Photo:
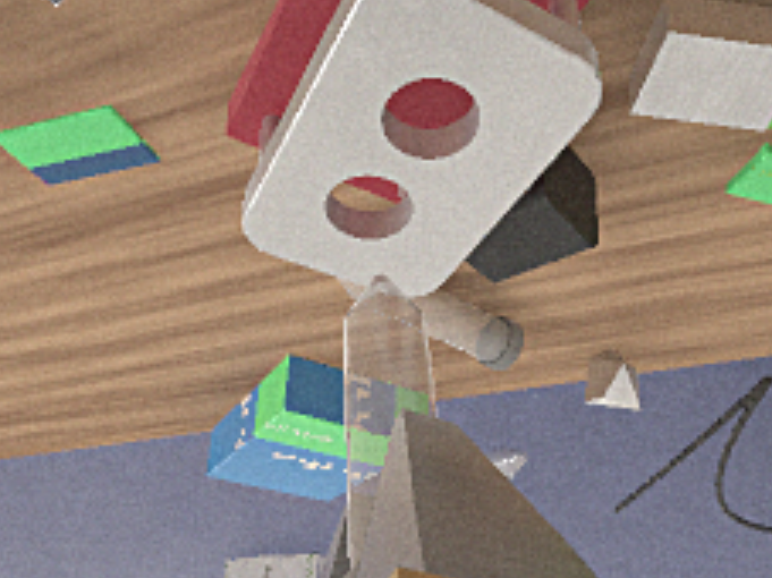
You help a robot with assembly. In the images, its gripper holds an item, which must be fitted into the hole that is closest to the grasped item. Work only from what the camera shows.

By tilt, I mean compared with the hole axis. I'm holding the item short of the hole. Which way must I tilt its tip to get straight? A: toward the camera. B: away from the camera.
A
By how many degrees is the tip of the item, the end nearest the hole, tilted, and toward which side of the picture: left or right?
2° to the left
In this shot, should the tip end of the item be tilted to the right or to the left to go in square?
It should be tilted to the right.
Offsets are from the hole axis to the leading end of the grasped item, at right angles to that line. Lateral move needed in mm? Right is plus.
-2.1 mm
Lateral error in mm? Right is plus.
2.1 mm
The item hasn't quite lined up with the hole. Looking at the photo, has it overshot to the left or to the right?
It has overshot to the right.
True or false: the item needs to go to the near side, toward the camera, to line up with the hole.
False
